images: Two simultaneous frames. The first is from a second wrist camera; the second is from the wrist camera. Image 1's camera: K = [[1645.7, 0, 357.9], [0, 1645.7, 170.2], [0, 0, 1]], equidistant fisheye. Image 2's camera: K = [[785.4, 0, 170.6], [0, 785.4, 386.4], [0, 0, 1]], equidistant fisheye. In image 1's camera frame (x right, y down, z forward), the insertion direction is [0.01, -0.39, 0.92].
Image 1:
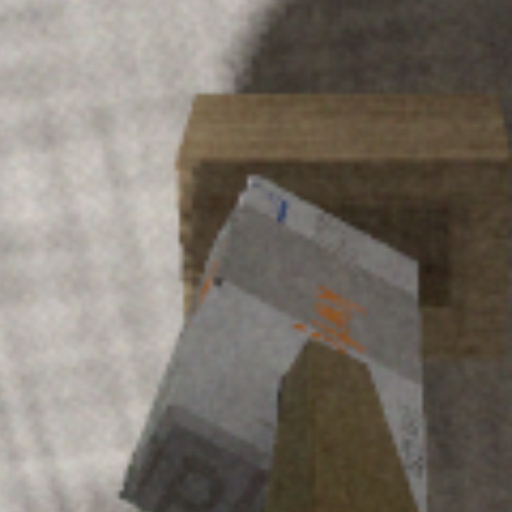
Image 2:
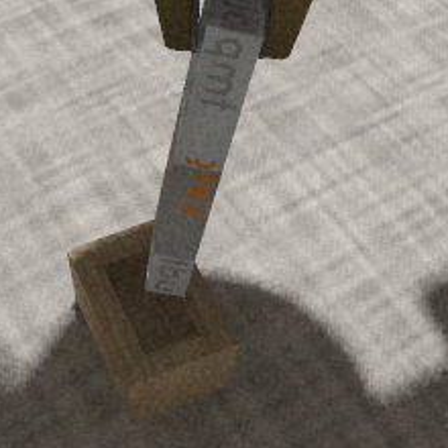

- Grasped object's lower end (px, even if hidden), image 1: (317,248)
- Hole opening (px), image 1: (344,263)
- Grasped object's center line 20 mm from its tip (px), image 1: (308,297)
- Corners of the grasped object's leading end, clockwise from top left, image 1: (257,181), (406,263), (376,313), (228,233)
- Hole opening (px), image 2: (149,294)
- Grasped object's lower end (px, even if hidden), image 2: (168,258)
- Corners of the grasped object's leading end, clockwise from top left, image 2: (157,223), (186,228), (179,295), (148,290)
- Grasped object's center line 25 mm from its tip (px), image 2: (185,190)
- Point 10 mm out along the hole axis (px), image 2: (149,273)
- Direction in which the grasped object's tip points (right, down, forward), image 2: [-0.16, 0.47, 0.87]
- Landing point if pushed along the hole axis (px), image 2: (168,276)
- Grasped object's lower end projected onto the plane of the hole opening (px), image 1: (319,219)

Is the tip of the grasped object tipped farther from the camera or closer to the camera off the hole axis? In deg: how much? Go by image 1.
9° farther

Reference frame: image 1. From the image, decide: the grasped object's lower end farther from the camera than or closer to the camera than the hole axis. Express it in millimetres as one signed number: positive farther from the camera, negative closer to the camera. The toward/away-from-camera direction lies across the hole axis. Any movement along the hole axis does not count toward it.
-6

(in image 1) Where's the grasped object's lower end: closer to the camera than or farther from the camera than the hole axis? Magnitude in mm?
6 mm closer

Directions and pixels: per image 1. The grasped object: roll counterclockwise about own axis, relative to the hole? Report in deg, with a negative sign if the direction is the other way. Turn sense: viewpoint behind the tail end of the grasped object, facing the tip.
-30

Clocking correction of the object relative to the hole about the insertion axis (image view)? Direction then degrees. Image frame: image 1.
CCW 30 deg
